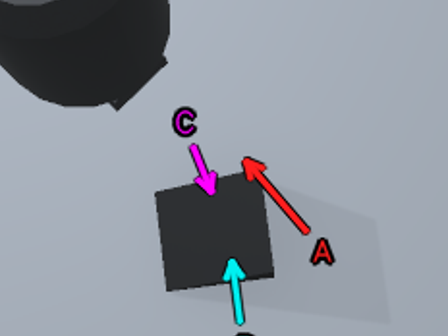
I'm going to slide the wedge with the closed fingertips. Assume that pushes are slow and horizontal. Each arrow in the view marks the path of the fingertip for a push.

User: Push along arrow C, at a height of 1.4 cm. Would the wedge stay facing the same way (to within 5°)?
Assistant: Yes.
